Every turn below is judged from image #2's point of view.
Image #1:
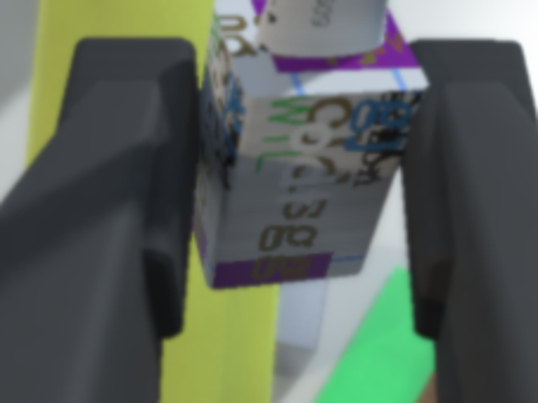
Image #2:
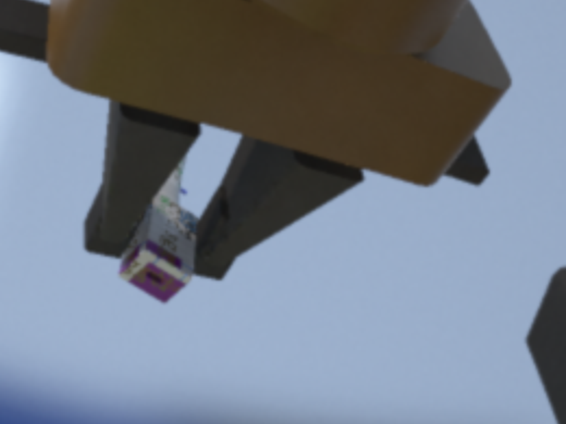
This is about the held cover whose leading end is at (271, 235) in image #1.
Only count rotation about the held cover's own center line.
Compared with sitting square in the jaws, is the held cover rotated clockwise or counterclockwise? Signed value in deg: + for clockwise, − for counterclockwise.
+15
